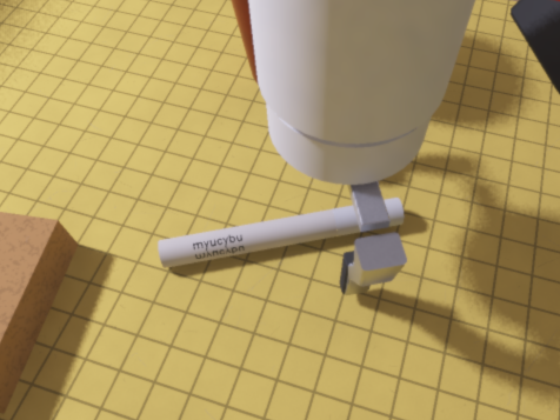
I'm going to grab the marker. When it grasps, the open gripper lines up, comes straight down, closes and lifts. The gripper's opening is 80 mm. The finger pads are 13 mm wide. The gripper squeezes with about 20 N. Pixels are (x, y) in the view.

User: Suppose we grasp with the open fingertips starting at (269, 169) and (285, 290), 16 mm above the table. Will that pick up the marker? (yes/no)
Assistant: no
